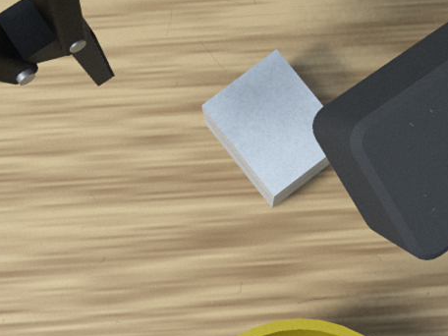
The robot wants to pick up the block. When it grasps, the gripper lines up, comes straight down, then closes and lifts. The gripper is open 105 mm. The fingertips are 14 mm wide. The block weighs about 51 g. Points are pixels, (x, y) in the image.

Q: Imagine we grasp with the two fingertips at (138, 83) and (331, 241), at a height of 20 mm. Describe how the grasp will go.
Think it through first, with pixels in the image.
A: Way in: clear.
The fingers overlap it by 10 mm from their tips.
They meet a corner or a slope.
That's too steep for friction to hold.
Answer: It slips out as the fingers close.
